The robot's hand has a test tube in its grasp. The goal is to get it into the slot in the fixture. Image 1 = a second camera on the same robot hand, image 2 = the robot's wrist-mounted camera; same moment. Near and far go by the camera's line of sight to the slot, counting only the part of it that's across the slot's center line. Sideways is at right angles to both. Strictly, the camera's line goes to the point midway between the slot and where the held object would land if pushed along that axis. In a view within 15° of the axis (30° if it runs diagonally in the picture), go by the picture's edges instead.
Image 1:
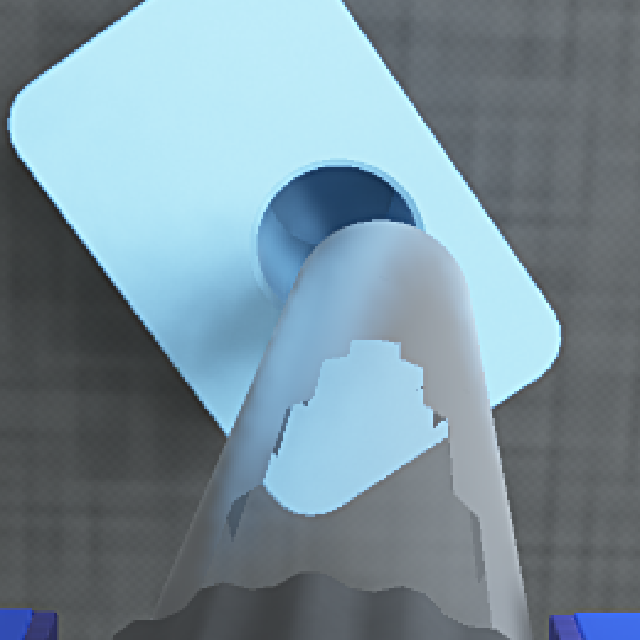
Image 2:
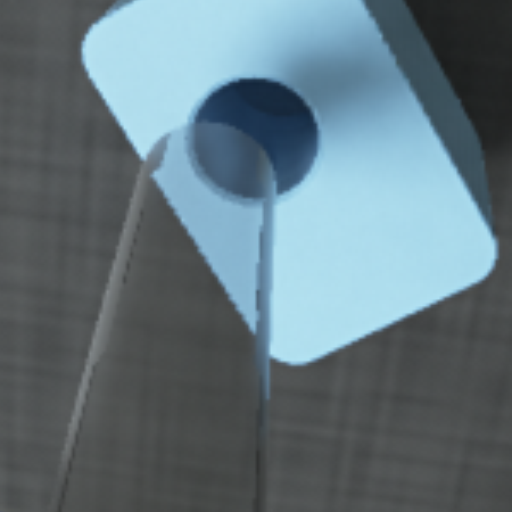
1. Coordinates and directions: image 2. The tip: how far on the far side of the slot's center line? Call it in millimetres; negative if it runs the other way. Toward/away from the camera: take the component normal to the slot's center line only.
0

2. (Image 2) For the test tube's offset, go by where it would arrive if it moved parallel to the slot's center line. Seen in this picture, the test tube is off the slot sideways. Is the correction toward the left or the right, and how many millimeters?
Toward the right, 6 mm

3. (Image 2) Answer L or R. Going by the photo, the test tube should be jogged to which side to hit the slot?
R

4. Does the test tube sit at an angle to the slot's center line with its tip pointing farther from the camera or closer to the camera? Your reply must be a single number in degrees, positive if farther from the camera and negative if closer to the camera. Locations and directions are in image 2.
-1

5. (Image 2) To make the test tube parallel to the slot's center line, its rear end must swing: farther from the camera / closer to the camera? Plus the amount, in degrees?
closer, 1°

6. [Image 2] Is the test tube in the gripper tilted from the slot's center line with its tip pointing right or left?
left

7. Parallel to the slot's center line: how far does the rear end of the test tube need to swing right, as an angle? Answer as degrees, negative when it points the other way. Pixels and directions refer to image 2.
-5
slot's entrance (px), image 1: [337, 246]
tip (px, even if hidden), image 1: [381, 307]
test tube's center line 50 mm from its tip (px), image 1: [368, 415]
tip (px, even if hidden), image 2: [207, 184]
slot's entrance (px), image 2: [254, 141]
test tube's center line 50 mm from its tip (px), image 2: [186, 316]
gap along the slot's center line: 31 mm
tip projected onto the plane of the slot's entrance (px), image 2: [229, 130]
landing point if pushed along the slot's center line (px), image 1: [370, 257]
